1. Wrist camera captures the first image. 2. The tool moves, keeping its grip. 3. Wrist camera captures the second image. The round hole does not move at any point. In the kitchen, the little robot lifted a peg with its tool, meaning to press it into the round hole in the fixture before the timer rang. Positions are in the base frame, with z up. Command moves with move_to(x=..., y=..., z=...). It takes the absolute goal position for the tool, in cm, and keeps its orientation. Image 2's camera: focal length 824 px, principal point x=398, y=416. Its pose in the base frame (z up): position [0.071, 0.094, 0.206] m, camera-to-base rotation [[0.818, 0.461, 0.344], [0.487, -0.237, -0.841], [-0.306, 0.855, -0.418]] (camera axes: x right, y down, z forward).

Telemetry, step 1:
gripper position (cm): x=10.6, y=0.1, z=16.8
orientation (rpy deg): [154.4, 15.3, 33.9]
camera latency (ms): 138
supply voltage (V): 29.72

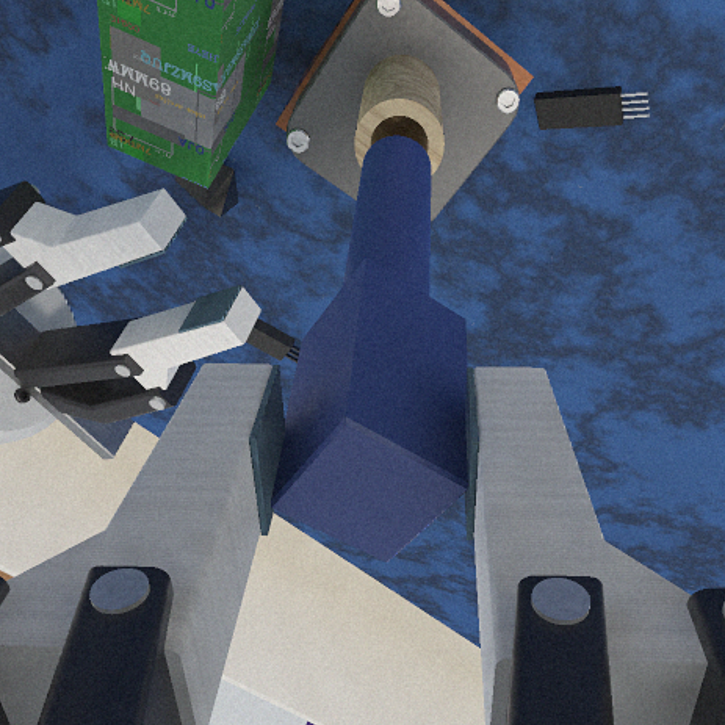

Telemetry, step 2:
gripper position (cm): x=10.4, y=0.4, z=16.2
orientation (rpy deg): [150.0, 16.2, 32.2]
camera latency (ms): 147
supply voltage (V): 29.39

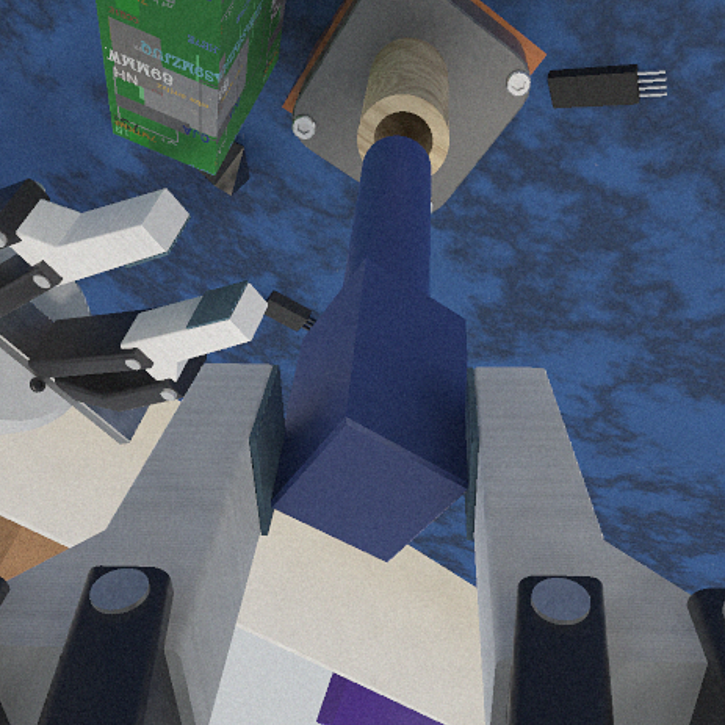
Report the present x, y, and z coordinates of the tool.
x=10.4, y=0.4, z=16.2
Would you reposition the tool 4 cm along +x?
move_to(x=14.4, y=0.4, z=16.2)
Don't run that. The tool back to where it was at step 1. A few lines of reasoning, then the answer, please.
Now at x=10.4, y=0.4, z=16.2
Move by x=0.2, y=-0.3, z=0.6
x: 10.4 + 0.2 = 10.6
y: 0.4 - 0.3 = 0.1
z: 16.2 + 0.6 = 16.8
Final answer: move_to(x=10.6, y=0.1, z=16.8)
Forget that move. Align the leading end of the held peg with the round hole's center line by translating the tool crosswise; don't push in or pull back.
move_to(x=10.8, y=-0.2, z=16.5)
